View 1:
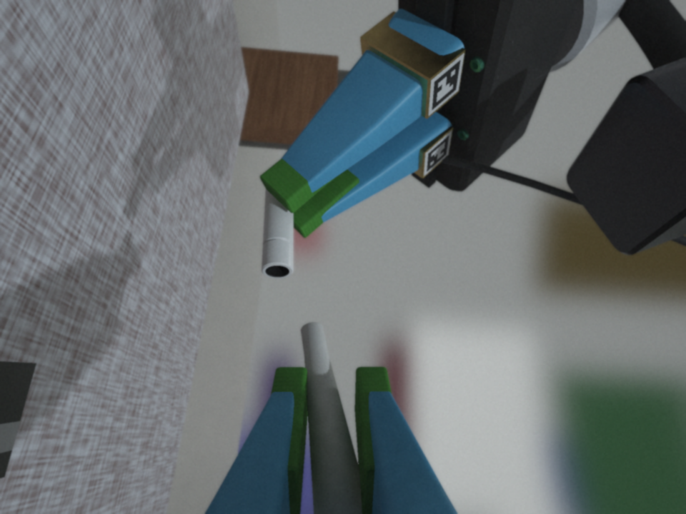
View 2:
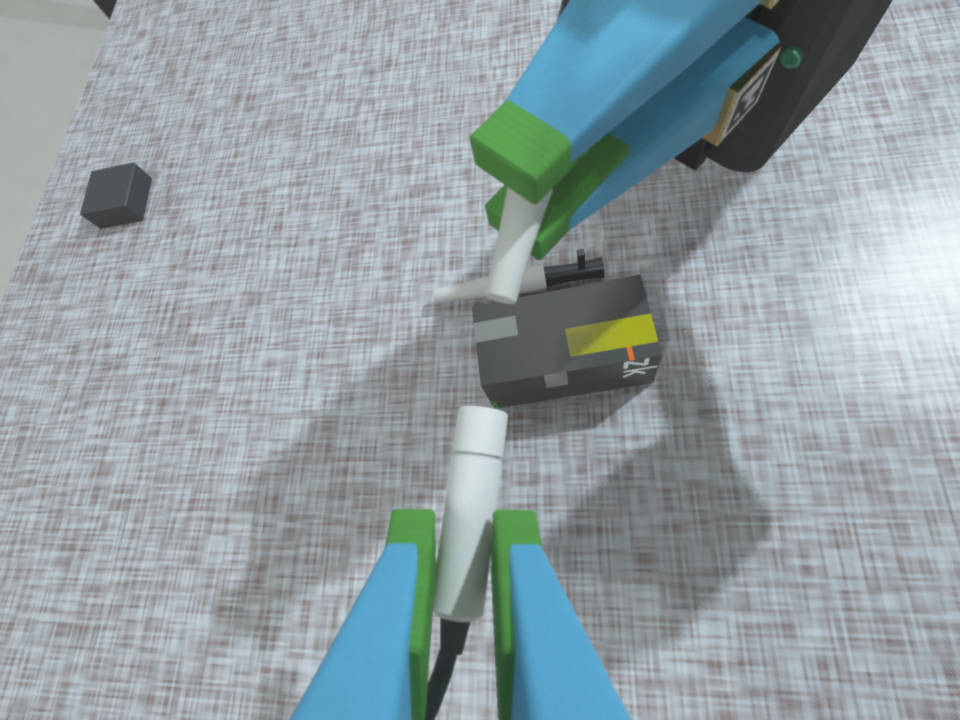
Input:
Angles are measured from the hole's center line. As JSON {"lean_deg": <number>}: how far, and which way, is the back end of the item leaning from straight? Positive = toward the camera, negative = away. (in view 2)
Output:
{"lean_deg": 8}
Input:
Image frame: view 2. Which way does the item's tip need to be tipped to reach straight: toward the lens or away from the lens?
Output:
Toward the lens, by 8°.
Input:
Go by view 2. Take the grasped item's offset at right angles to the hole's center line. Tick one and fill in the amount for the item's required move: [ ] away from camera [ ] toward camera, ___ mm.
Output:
Away from camera, 10.6 mm
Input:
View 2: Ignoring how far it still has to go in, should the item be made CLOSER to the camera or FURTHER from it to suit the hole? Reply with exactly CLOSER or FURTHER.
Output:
FURTHER
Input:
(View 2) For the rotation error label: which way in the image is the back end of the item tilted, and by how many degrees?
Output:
Right, 7°
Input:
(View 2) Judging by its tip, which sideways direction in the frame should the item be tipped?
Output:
Right
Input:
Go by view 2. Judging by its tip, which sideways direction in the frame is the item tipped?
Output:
Left
